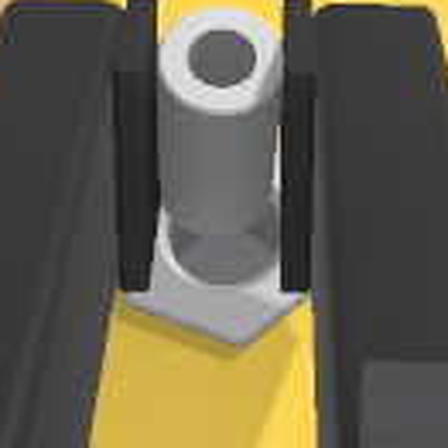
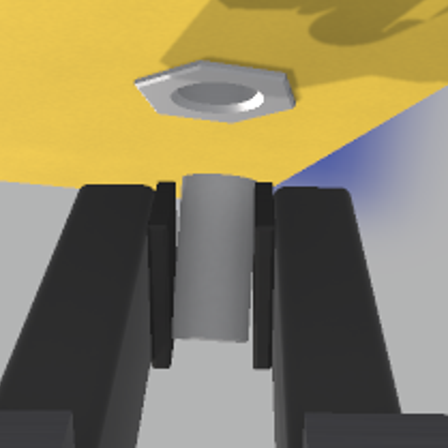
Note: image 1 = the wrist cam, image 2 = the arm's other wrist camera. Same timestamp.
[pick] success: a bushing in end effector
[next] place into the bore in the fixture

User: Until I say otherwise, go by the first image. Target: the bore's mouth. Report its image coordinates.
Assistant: [224, 228]
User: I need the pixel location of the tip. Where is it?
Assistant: [215, 185]
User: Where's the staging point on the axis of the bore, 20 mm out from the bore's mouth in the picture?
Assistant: [219, 139]
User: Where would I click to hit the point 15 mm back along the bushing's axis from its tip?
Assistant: [219, 97]
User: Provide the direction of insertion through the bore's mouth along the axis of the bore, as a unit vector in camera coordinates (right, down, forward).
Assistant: [-0.02, 0.49, 0.87]
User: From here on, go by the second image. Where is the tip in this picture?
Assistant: [219, 180]
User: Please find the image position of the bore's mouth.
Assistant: [217, 98]
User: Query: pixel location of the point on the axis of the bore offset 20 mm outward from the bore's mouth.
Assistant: [214, 244]
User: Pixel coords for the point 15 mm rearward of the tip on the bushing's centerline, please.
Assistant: [212, 295]
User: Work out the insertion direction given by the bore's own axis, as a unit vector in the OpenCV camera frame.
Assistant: [0.01, -0.97, 0.23]
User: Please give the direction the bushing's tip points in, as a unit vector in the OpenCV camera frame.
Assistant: [0.06, -0.99, 0.15]
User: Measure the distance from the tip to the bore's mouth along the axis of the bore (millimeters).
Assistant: 11.5
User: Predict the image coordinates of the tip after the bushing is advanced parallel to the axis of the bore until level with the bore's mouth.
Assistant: [221, 97]
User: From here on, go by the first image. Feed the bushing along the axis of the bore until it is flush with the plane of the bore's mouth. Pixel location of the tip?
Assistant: [218, 233]
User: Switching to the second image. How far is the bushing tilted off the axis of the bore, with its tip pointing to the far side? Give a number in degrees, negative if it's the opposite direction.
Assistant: -5
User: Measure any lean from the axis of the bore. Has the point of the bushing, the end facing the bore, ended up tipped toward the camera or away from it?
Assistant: Toward the camera
